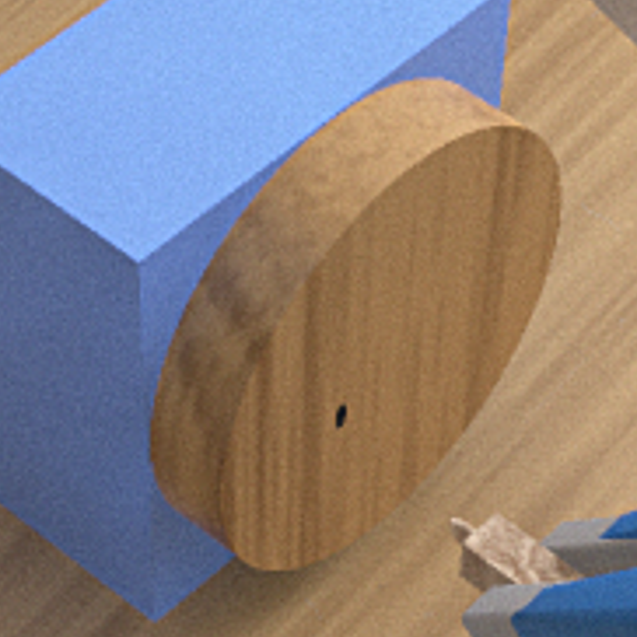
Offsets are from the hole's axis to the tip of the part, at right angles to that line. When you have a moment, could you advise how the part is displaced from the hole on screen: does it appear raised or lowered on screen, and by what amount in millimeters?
Lowered, 4 mm

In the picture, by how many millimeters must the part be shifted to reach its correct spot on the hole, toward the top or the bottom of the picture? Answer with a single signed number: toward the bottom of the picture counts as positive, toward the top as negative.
-4 mm
